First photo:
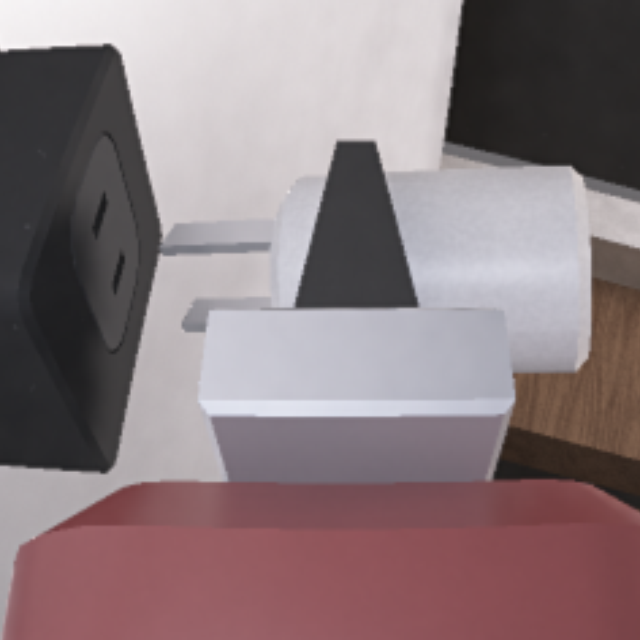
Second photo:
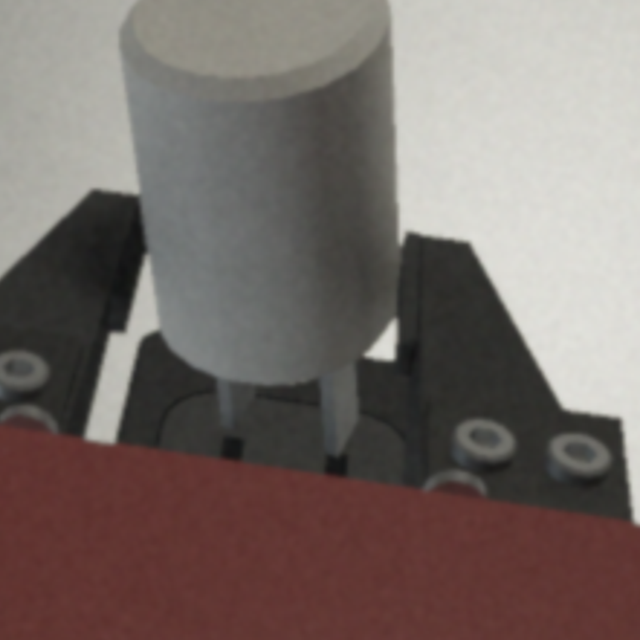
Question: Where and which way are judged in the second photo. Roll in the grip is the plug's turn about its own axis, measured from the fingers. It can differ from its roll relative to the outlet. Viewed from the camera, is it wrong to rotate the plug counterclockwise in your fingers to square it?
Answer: No

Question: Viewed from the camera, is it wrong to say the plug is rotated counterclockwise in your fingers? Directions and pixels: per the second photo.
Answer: Yes

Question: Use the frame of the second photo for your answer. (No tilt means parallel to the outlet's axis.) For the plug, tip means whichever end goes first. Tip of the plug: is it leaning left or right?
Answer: Right.

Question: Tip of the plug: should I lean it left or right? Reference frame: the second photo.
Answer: Left.

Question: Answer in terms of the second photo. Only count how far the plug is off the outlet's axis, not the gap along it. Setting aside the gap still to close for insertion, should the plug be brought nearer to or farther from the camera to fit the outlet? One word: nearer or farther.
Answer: farther

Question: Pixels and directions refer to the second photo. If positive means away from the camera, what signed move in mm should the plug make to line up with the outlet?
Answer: +6.2 mm

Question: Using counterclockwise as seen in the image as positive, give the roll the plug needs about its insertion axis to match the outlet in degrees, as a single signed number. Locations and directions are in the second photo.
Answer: 17.7

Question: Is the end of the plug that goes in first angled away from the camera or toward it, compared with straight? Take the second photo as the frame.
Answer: away

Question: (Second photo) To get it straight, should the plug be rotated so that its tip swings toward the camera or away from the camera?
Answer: Toward the camera

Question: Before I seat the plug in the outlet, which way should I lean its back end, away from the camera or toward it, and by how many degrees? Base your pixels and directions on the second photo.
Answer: Away from the camera, by 5.2 degrees.
